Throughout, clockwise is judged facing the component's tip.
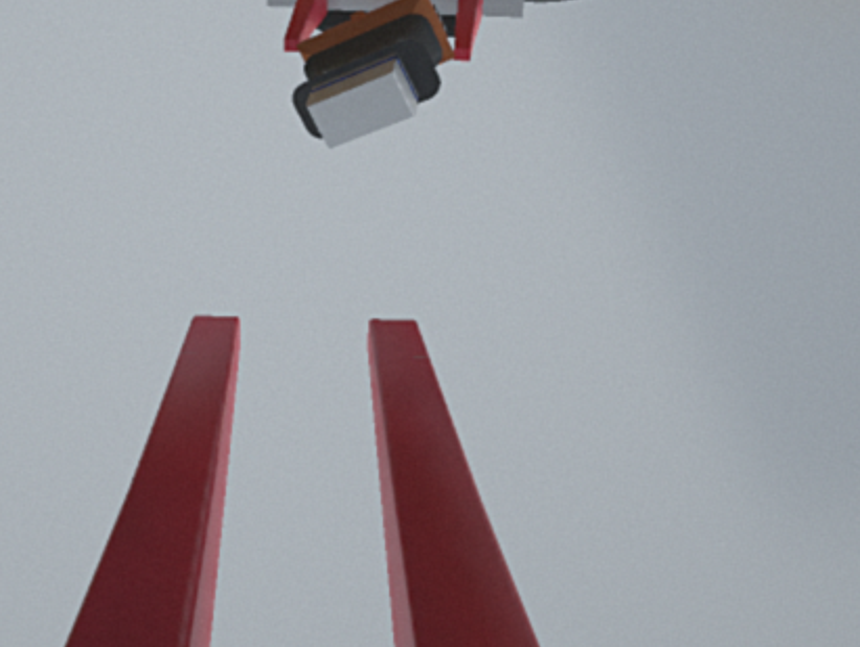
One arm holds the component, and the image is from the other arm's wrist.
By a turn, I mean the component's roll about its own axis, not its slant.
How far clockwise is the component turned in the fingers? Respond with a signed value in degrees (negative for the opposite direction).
-27
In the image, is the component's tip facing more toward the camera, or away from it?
toward
